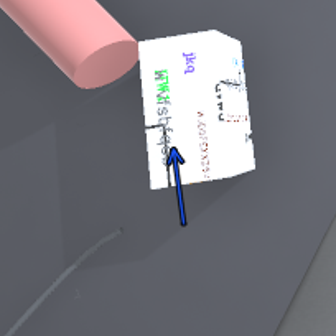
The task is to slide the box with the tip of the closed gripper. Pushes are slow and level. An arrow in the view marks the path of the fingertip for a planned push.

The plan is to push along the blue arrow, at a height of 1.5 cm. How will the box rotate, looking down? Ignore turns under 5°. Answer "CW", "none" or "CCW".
CW
